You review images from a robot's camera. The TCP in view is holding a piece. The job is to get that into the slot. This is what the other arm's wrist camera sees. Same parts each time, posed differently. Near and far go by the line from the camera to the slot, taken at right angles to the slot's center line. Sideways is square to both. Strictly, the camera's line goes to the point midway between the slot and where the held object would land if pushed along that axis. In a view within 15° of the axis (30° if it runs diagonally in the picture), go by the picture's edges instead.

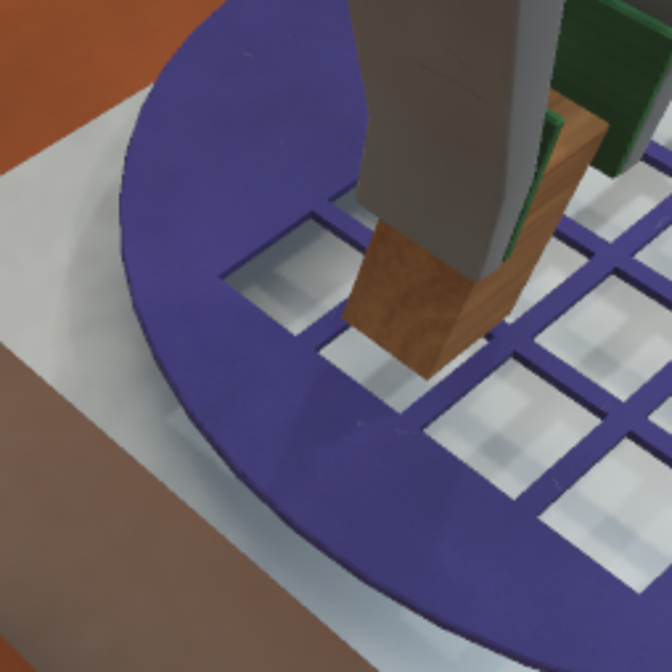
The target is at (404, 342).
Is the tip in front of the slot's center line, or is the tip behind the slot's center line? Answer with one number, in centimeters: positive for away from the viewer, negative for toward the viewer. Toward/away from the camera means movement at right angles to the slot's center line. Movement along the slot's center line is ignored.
0.4

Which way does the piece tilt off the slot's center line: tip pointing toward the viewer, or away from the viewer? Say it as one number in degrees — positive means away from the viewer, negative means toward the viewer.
-4.2

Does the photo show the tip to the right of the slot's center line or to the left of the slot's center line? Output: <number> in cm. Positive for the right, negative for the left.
0.2

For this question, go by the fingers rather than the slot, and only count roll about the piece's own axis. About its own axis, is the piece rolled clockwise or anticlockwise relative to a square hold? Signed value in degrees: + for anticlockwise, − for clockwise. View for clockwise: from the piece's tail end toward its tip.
2.1

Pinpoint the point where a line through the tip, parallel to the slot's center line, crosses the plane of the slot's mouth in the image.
(421, 330)

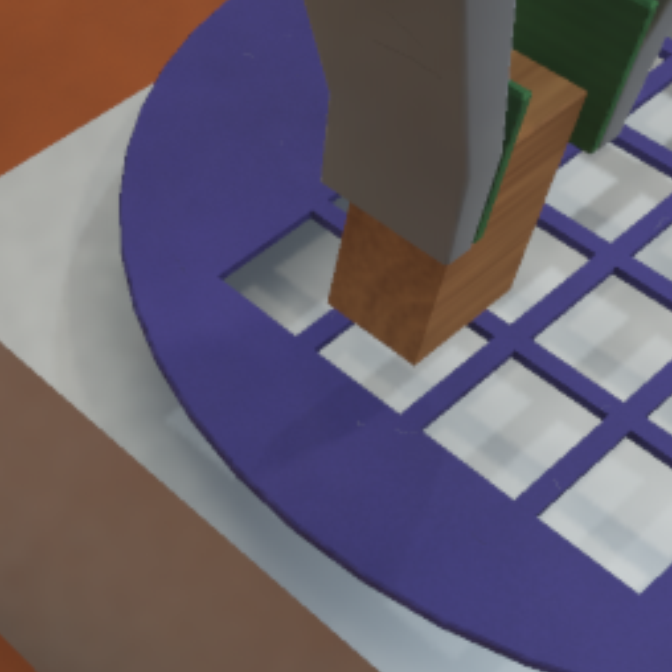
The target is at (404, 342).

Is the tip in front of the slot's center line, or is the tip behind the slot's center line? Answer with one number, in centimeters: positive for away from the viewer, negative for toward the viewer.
0.0

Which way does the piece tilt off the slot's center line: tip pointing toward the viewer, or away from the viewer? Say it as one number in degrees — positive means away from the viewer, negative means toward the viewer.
0.0

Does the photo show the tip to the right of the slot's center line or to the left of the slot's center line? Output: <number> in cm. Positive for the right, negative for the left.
0.0

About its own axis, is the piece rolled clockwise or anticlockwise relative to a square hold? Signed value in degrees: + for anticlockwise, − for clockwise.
0.0

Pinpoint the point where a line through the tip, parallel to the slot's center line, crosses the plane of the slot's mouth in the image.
(404, 342)

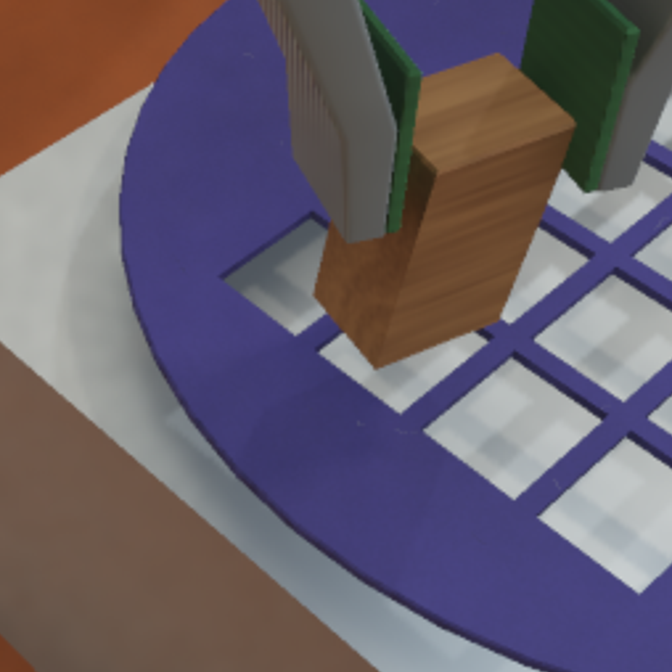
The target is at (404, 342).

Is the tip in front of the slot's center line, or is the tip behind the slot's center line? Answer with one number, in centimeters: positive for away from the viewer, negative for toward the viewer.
-0.1

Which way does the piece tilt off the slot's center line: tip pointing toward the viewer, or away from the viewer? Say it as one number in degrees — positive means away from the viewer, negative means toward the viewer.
-1.6

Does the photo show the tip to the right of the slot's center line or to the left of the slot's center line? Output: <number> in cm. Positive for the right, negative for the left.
-0.2

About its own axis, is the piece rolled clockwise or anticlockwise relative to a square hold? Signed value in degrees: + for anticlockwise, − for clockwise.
13.4

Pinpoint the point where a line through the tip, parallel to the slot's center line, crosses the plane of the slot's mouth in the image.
(393, 345)

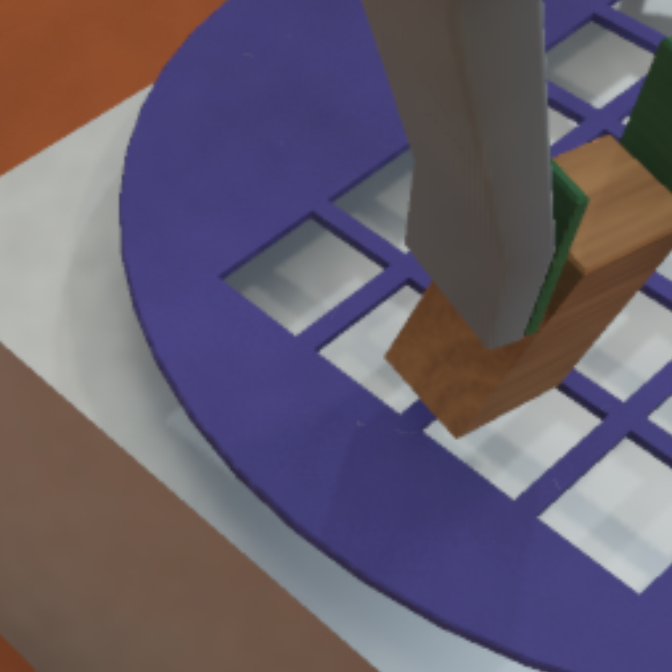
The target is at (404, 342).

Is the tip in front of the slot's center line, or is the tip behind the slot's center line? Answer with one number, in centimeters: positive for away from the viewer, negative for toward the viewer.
-0.5

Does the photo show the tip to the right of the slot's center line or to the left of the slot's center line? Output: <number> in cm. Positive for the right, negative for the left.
1.1

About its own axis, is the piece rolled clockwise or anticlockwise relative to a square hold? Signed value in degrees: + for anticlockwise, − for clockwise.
11.4

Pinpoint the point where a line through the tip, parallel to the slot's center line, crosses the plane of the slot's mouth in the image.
(465, 384)

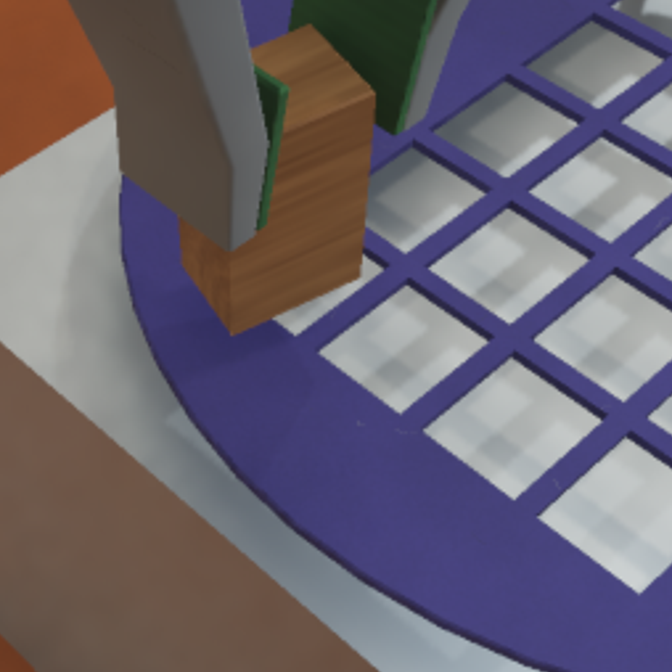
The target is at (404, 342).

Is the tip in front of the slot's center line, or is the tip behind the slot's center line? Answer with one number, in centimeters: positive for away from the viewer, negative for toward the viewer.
0.3

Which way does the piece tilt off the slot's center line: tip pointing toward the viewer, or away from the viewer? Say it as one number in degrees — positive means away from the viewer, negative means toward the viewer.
4.1

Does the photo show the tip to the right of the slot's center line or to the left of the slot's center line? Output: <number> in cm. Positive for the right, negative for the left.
-2.4

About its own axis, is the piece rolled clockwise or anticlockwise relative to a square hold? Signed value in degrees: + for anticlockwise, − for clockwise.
-17.6

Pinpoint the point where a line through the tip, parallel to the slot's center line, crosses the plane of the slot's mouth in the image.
(265, 301)

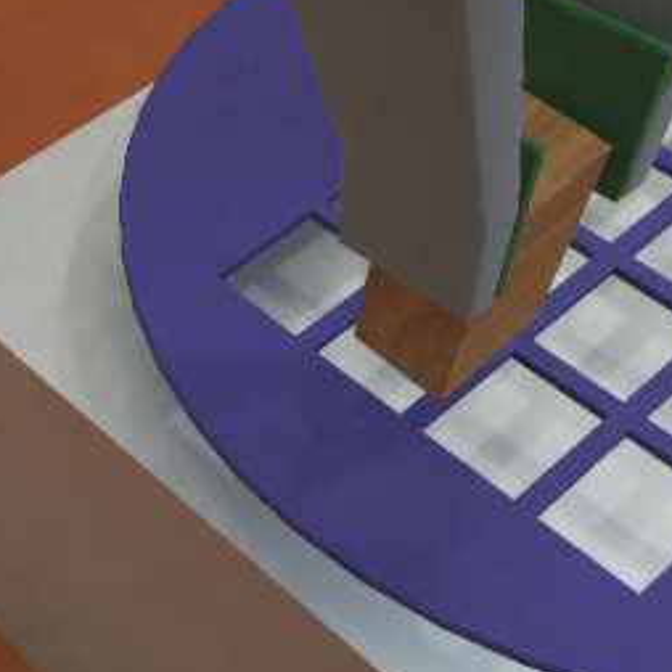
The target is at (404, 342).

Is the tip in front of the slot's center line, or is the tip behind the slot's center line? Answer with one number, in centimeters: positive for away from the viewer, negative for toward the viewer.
-0.2

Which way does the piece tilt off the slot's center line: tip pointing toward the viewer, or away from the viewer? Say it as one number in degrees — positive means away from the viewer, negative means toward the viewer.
7.4

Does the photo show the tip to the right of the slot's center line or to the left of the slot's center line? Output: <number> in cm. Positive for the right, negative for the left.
0.5

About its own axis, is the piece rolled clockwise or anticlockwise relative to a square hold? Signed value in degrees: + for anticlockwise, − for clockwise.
0.2

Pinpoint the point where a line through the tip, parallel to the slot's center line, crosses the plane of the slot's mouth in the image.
(434, 358)
